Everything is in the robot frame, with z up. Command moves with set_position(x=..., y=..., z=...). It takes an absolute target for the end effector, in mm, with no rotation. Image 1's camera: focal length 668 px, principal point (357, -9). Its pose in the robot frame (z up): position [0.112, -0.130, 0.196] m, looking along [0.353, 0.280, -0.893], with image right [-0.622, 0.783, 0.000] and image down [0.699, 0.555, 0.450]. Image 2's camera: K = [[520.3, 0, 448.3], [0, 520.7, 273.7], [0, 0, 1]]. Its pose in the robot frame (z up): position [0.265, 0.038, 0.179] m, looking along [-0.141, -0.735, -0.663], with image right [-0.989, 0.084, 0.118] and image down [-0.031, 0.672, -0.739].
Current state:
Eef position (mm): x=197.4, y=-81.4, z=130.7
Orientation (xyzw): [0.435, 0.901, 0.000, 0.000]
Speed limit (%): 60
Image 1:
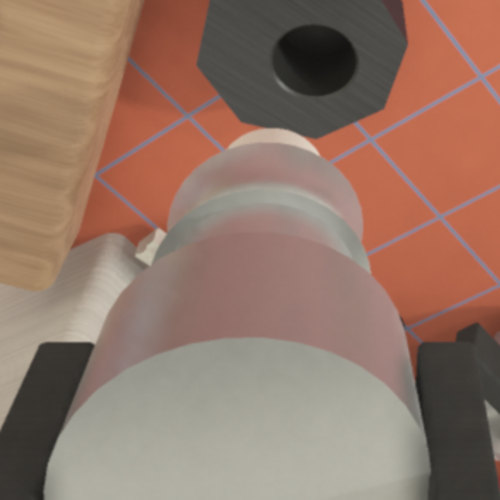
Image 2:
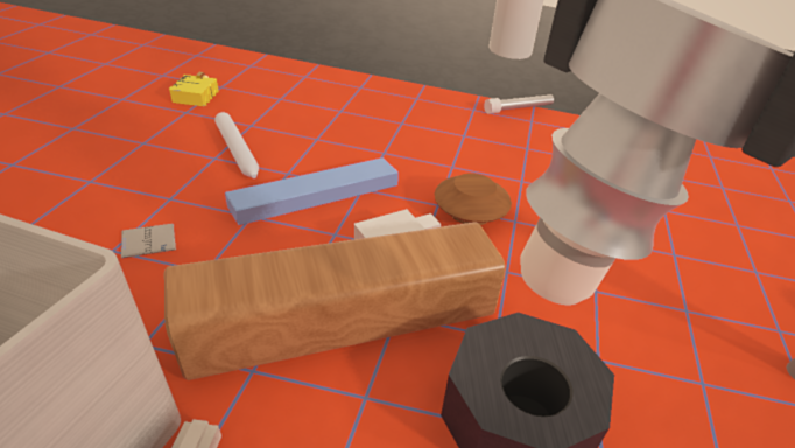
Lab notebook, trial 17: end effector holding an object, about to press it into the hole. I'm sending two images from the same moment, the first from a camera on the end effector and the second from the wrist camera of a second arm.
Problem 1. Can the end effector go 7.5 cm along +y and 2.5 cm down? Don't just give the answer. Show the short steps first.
Now at x=197.4, y=-81.4, z=130.7
Move by x=0.0, y=75.0, z=-25.0
x: 197.4 + 0.0 = 197.4
y: -81.4 + 75.0 = -6.4
z: 130.7 - 25.0 = 105.7
Answer: set_position(x=197.4, y=-6.4, z=105.7)

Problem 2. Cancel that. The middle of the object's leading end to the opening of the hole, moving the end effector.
set_position(x=192.7, y=-75.6, z=85.0)
